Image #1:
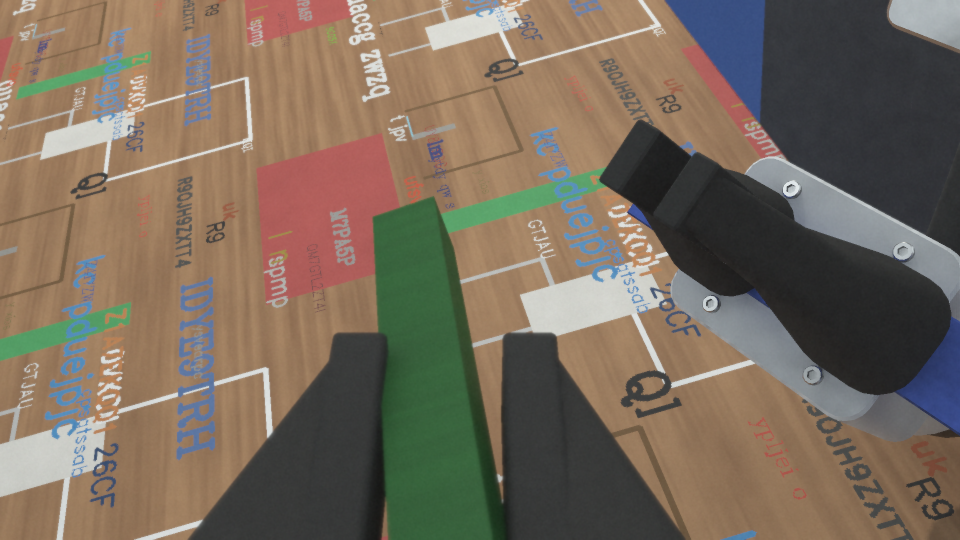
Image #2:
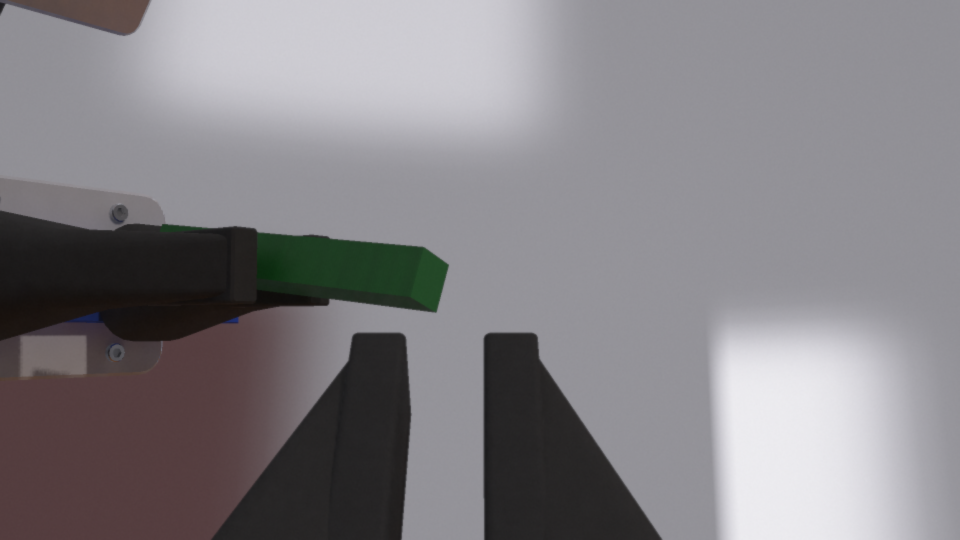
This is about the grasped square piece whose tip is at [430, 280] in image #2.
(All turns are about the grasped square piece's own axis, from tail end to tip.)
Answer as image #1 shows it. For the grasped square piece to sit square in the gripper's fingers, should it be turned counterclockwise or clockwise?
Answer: clockwise
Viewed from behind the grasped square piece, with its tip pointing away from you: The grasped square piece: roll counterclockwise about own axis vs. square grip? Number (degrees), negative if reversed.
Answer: +17
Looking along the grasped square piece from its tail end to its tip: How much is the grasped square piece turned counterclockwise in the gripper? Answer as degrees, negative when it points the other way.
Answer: +17
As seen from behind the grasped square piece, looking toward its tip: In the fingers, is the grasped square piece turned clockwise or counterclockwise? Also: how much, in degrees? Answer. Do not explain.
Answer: counterclockwise, 17°
